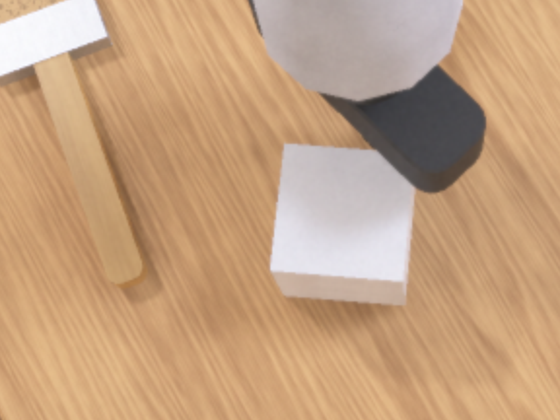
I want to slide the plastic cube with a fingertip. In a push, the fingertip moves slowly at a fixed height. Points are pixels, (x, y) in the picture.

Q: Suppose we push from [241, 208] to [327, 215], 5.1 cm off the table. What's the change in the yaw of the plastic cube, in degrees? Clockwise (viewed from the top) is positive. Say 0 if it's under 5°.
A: 0
